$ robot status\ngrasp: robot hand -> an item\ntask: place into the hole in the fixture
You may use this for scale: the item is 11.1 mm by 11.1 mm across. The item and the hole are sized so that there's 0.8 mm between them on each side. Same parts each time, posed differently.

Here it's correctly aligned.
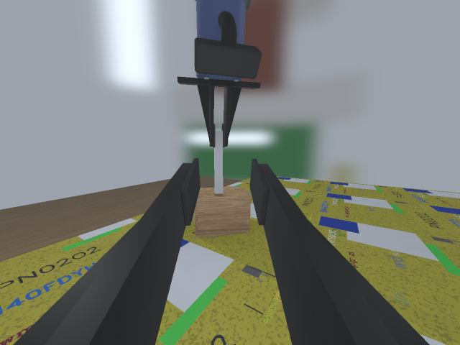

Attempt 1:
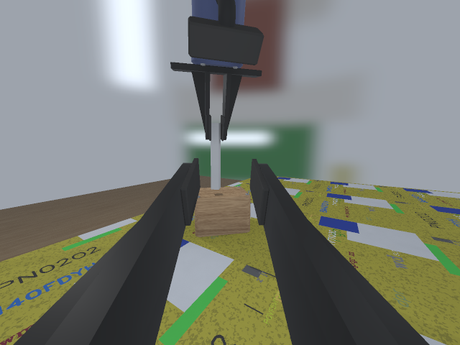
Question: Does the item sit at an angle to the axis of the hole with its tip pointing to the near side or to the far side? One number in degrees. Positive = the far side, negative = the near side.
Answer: 3

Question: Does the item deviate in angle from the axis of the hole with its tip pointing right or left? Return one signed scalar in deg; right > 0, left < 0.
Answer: 0
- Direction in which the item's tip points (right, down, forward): [-0.01, 0.98, 0.18]
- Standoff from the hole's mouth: 11.5 mm

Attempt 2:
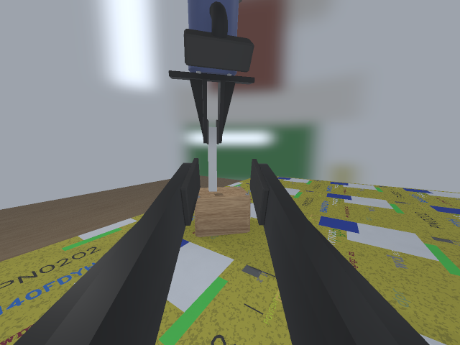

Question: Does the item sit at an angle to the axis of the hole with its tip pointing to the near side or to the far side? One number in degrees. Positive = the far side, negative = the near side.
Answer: 0

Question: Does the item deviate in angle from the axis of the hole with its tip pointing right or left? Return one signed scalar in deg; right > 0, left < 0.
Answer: 0
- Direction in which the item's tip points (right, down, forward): [-0.01, 0.99, 0.14]
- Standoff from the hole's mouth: 7.1 mm

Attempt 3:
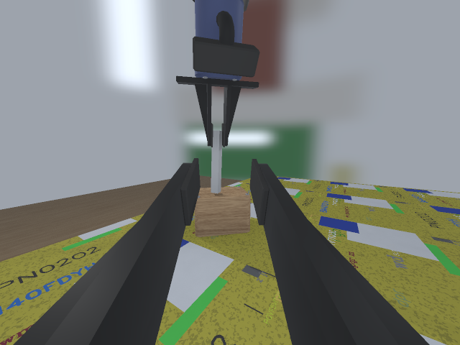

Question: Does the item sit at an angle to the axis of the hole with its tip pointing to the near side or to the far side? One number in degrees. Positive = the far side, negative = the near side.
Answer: 2

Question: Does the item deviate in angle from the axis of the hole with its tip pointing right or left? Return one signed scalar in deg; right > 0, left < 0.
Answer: -2
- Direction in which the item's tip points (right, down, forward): [-0.04, 0.98, 0.17]
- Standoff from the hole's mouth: 3.2 mm

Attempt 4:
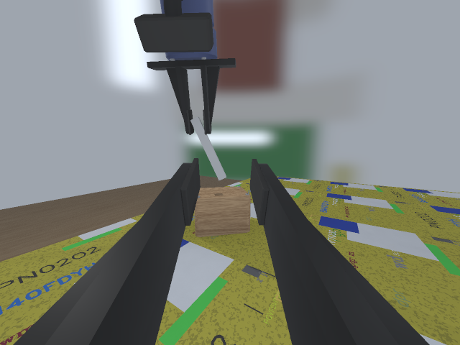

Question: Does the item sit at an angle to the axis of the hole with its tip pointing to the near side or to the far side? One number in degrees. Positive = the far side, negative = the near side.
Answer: 3

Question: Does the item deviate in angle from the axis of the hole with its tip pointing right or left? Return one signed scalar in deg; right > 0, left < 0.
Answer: 24
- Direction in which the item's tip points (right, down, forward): [0.41, 0.89, 0.20]
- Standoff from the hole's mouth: 25.4 mm

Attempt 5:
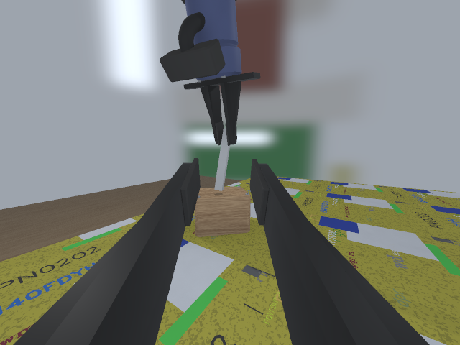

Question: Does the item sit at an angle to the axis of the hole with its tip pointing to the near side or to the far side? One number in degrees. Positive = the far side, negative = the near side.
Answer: -1

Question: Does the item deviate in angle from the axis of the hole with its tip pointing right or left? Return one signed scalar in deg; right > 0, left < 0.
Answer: -9
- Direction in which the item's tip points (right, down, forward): [-0.15, 0.98, 0.11]
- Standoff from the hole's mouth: 6.8 mm

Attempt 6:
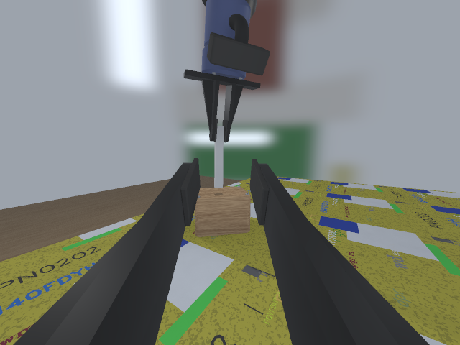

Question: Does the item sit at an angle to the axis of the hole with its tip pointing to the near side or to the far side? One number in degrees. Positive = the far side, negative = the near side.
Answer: -5

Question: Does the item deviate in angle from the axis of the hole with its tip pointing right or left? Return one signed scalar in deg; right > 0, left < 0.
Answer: -1
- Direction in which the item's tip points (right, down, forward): [-0.01, 1.00, 0.06]
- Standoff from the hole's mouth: 9.9 mm

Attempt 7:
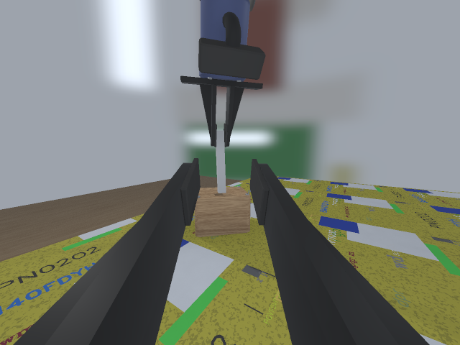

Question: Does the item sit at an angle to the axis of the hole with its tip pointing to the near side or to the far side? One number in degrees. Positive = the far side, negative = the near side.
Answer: 0

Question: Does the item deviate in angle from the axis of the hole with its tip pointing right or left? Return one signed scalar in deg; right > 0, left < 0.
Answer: 2
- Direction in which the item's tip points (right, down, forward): [0.03, 0.99, 0.14]
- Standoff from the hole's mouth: 3.2 mm
